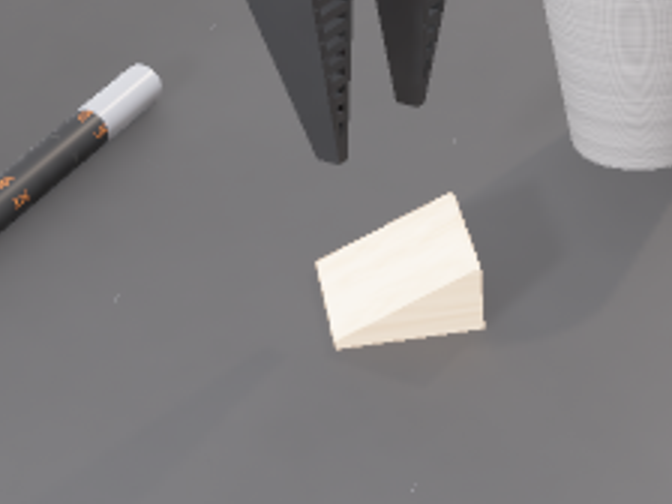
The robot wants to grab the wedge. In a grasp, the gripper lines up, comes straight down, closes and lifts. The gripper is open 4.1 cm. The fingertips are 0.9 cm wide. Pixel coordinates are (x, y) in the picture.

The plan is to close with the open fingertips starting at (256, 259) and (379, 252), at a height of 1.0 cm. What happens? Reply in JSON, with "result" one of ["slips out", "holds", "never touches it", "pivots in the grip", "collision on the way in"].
{"result": "collision on the way in"}
